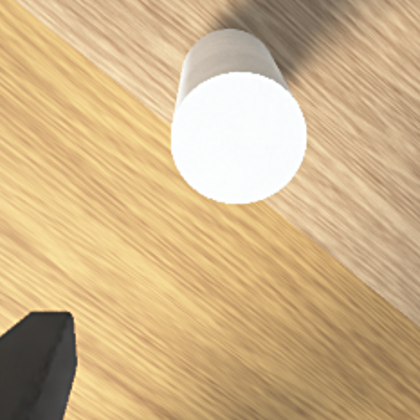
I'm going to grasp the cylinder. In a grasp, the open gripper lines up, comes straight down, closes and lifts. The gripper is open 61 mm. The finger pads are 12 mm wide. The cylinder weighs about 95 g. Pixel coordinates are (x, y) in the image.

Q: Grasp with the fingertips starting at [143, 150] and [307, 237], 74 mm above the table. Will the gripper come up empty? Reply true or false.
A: true
